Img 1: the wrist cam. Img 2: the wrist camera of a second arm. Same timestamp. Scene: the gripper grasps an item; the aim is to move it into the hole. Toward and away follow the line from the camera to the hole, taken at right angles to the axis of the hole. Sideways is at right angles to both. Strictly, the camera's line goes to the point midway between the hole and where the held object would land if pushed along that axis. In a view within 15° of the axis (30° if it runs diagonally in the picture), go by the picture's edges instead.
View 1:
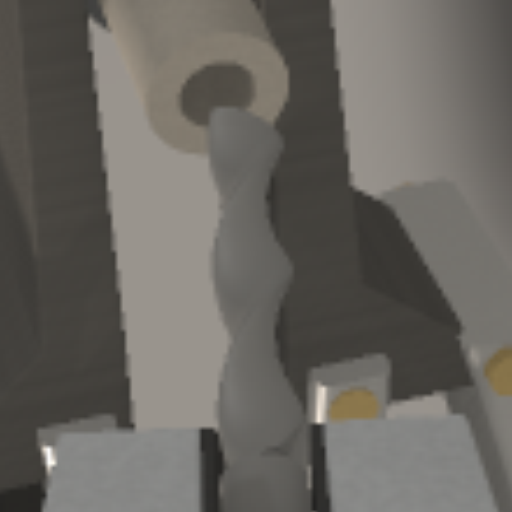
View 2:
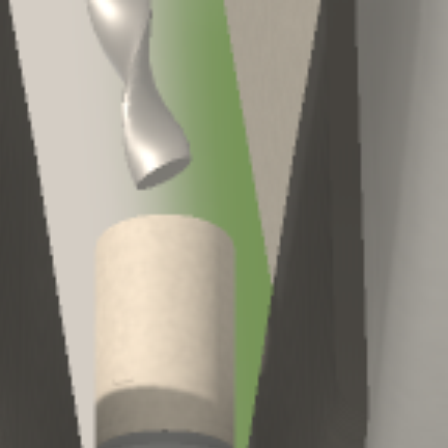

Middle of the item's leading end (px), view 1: (244, 125)
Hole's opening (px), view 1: (217, 95)
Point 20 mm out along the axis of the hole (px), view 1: (293, 257)
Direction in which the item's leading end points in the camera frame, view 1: [0.02, -0.58, 0.81]
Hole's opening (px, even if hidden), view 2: (164, 250)
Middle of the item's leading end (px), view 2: (163, 173)
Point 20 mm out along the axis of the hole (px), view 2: (164, 20)
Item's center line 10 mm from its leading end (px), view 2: (135, 66)
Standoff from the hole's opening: 9 mm
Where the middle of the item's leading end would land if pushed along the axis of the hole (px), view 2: (163, 269)
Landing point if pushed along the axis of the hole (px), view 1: (213, 60)
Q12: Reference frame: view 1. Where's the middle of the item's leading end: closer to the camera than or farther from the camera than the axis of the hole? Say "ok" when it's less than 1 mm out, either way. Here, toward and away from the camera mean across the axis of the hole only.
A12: Closer
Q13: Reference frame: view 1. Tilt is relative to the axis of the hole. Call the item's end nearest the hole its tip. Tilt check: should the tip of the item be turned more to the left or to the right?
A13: left
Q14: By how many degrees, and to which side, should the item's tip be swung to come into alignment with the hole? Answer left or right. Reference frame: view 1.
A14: 13 degrees, left
